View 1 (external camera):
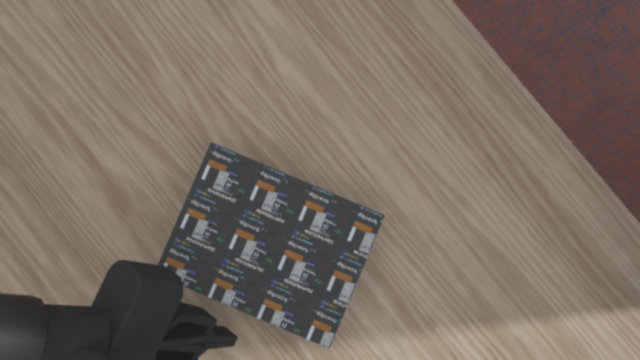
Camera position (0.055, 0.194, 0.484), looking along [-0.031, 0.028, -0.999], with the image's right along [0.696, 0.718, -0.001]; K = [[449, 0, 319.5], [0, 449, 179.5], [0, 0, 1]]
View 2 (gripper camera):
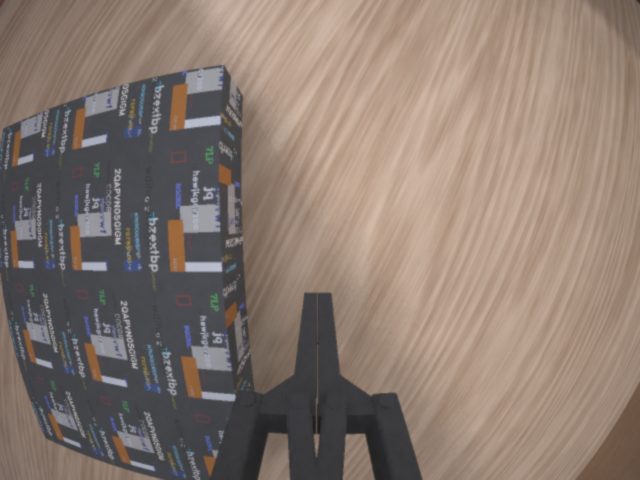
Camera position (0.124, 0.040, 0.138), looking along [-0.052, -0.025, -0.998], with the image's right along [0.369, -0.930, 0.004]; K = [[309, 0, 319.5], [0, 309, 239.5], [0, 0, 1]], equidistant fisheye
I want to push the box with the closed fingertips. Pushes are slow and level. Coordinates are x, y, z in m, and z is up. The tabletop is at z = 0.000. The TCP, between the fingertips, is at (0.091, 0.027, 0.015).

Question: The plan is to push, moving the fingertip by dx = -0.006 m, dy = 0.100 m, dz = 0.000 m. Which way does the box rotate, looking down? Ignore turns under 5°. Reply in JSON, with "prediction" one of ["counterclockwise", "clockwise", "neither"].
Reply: {"prediction": "counterclockwise"}

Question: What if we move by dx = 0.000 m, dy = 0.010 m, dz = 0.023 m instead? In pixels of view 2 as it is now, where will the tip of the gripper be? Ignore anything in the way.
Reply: (290, 318)

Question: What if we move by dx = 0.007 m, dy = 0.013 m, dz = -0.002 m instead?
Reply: (294, 282)

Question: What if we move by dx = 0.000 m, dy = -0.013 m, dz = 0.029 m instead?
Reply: (354, 348)
